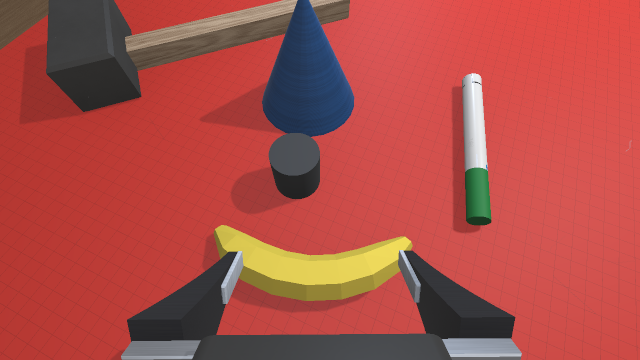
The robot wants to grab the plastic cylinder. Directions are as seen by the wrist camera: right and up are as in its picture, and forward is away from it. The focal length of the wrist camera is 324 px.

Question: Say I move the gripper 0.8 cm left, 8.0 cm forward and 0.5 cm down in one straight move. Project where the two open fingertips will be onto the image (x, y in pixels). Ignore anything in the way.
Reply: (259, 238) and (359, 237)

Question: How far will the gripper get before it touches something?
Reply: About 6.1 cm

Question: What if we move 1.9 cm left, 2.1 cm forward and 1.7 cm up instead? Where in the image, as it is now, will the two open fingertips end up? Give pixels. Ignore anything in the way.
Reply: (215, 215) and (351, 214)

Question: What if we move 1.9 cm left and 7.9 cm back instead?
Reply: (56, 354) and (401, 351)

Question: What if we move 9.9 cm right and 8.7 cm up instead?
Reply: (465, 63) and (620, 61)
